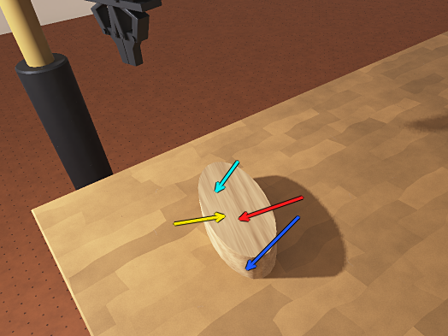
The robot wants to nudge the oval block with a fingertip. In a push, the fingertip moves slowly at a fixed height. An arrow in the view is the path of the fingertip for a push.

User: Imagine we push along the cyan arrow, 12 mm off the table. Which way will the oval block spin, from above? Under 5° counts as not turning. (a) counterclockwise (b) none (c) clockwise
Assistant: a
